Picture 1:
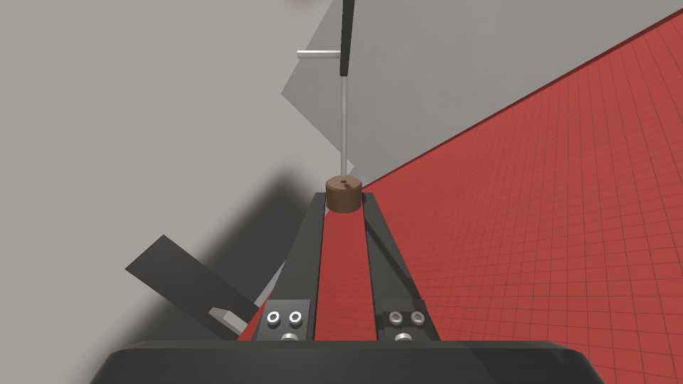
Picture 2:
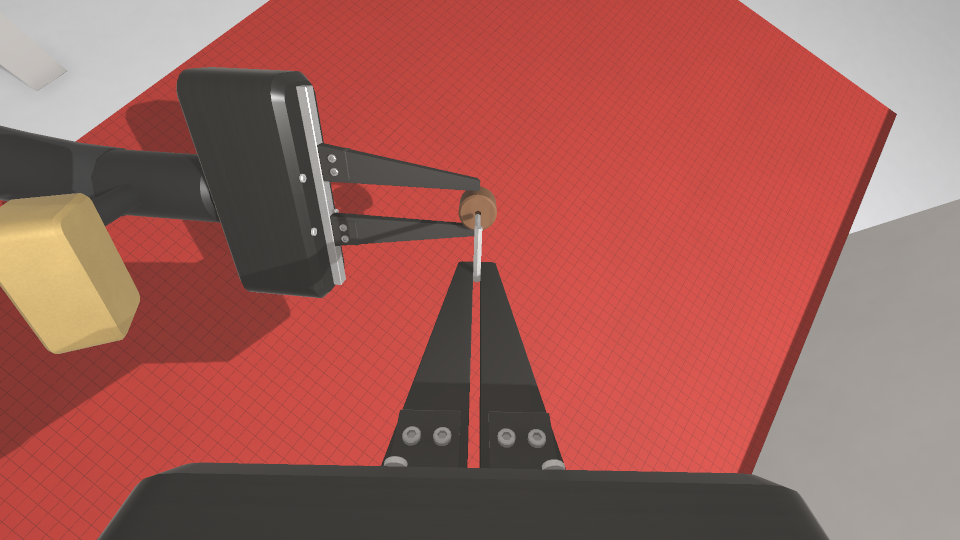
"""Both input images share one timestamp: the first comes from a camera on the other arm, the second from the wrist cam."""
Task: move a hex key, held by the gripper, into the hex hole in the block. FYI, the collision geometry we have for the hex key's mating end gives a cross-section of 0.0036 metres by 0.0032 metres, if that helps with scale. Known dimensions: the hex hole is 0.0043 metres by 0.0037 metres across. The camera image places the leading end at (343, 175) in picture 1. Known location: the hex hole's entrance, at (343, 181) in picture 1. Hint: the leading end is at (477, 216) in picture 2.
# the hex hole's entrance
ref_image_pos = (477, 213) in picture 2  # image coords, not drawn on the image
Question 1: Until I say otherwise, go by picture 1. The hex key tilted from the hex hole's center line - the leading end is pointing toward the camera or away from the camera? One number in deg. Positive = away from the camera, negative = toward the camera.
0
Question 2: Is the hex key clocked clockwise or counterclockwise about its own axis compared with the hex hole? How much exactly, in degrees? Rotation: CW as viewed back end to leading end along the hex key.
Can't tell exactly from this view: probably between 29° clockwise and 12° counterclockwise. A closer look or another angle would help.
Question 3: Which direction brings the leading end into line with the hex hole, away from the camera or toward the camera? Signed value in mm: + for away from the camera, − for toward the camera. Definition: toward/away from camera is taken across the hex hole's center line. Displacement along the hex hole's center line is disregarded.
0.1
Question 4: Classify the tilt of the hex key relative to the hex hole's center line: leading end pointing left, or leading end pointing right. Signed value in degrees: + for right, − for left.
0
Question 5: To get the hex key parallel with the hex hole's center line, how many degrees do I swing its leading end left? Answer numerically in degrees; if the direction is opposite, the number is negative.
0
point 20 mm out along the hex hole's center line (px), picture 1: (343, 151)
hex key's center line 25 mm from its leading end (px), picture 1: (344, 136)
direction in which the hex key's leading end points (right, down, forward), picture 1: [0.00, 0.89, 0.46]
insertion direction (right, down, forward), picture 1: [0.00, 0.89, 0.46]
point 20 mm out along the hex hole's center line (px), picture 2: (477, 227)
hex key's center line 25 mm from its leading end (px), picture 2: (477, 235)
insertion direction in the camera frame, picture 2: [0.00, -0.51, 0.86]
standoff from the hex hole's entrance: 4.1 mm
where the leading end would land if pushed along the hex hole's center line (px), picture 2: (477, 213)
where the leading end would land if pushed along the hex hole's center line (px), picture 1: (343, 181)
